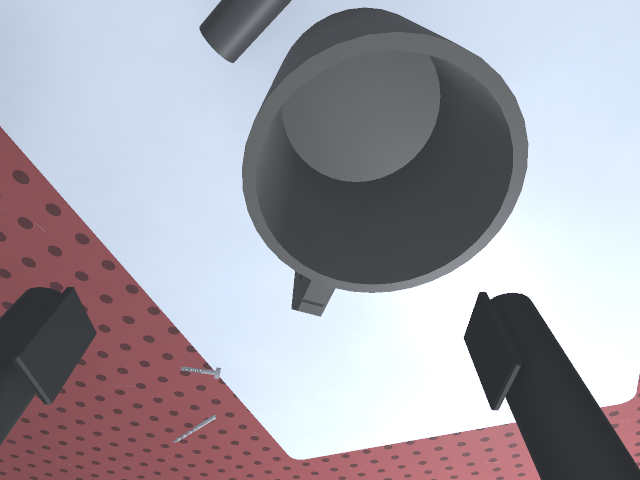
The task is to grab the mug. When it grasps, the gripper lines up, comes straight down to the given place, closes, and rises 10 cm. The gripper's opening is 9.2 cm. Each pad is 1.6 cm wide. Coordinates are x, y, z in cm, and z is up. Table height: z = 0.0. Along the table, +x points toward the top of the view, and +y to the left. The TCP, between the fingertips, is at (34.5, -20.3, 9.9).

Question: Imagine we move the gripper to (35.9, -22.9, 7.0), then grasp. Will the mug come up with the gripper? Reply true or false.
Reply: true

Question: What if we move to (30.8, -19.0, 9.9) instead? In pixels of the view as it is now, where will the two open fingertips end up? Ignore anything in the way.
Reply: (90, 397) and (400, 401)

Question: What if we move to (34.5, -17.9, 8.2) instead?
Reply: (33, 266) and (365, 269)

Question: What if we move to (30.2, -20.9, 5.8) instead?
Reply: (196, 311) and (428, 314)

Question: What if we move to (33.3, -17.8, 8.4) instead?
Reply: (46, 301) and (360, 305)
